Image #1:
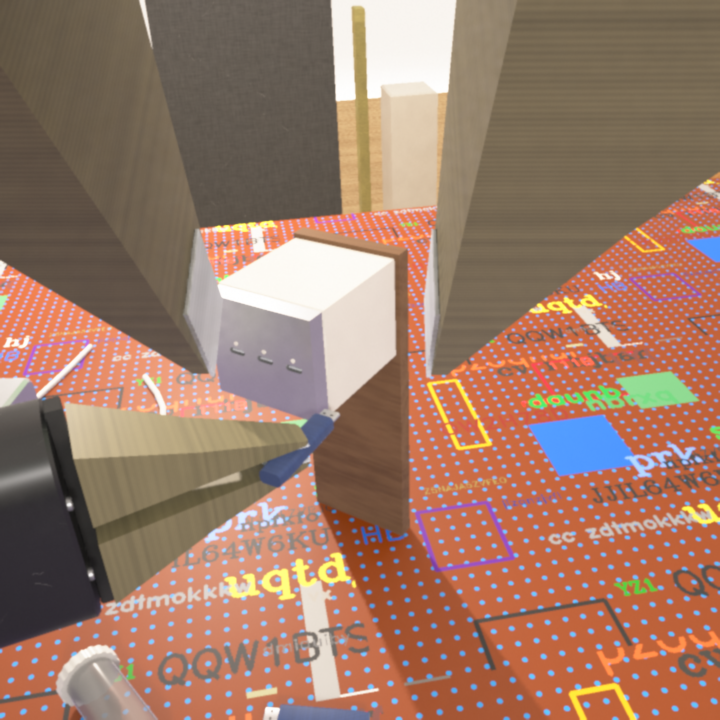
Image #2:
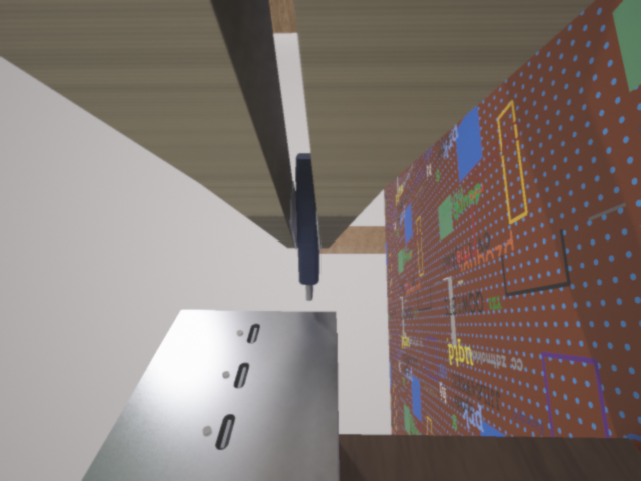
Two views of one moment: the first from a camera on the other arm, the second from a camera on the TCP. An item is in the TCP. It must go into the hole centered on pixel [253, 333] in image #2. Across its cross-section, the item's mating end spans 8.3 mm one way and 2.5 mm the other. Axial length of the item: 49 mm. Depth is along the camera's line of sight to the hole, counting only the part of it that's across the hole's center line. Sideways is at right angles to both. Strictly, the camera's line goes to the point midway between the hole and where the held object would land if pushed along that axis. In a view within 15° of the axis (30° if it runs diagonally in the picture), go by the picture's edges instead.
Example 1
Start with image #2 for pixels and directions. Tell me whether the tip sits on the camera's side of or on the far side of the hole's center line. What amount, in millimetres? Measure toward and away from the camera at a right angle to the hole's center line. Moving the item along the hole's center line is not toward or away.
far side, 15.9 mm

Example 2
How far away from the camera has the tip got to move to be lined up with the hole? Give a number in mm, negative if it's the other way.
-15.9

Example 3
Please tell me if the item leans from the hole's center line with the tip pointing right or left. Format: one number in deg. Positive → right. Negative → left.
-1.2

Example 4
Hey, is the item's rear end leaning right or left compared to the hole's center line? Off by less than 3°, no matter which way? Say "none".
none

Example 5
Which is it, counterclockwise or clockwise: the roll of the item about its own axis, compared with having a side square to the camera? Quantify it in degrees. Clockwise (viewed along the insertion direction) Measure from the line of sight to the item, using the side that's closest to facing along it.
clockwise, 4.2°

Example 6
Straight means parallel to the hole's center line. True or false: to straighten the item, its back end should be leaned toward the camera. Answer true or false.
true

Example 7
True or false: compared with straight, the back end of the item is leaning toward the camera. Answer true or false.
false
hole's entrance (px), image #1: [293, 369]
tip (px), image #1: [331, 412]
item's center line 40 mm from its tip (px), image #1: [282, 465]
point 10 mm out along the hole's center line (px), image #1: [280, 380]
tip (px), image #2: [310, 294]
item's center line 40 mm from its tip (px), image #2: [307, 185]
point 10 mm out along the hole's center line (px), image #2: [250, 307]
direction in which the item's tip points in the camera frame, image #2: [0.00, 0.91, 0.41]
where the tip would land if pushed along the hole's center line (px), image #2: [310, 295]
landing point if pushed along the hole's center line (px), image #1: [332, 412]

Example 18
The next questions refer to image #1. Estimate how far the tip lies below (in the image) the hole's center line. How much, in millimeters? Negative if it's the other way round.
+25.1

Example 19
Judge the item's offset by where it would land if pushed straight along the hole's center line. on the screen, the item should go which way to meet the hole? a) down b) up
b
